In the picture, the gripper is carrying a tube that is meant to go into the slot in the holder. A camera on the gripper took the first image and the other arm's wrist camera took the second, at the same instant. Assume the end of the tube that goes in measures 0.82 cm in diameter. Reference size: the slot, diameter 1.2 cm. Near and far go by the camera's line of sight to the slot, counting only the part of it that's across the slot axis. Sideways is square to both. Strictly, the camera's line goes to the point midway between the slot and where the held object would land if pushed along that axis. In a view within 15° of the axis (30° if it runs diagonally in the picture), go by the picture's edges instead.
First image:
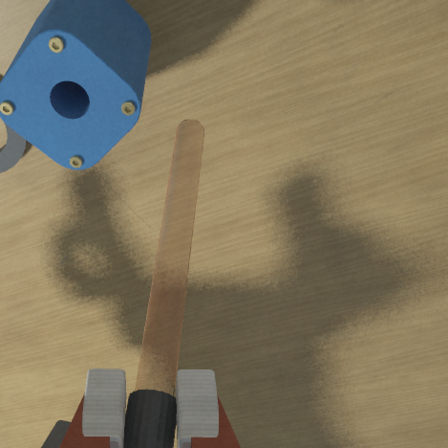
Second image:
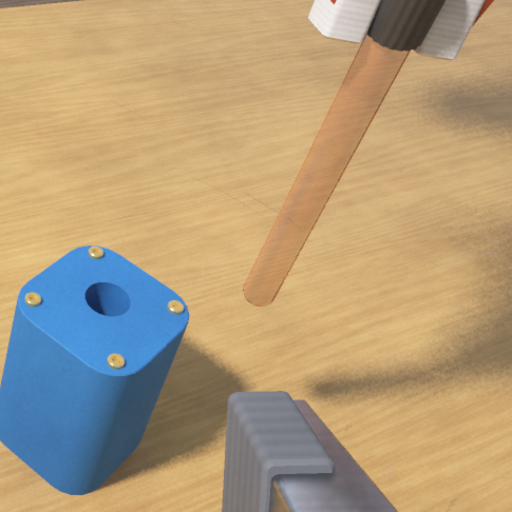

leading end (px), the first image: (190, 129)
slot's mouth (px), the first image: (69, 100)
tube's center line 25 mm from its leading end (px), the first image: (182, 191)
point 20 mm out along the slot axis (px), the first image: (57, 135)
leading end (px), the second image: (257, 294)
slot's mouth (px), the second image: (107, 298)
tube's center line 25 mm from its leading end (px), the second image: (288, 234)
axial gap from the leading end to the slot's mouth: 9.2 mm
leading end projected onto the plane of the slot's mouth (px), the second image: (246, 318)
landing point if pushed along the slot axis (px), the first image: (191, 113)
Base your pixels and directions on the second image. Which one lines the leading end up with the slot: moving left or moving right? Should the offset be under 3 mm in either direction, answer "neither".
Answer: left
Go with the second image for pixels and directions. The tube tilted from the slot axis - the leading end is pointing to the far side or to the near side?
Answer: far side
